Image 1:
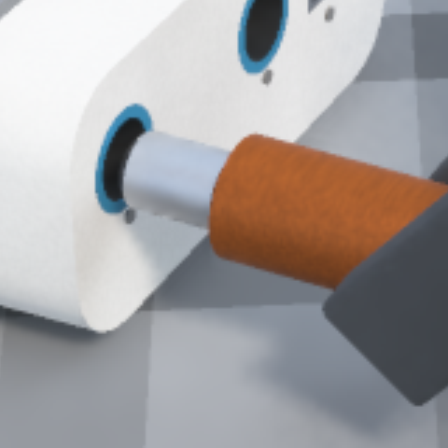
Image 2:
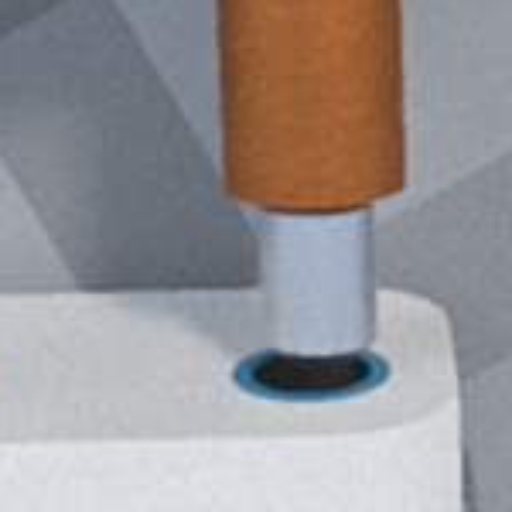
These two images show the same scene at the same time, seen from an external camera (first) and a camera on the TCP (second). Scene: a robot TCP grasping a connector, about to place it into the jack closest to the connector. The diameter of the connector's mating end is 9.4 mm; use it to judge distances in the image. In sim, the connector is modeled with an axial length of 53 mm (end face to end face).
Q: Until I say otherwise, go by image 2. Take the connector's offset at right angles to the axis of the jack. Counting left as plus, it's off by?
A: -1 mm
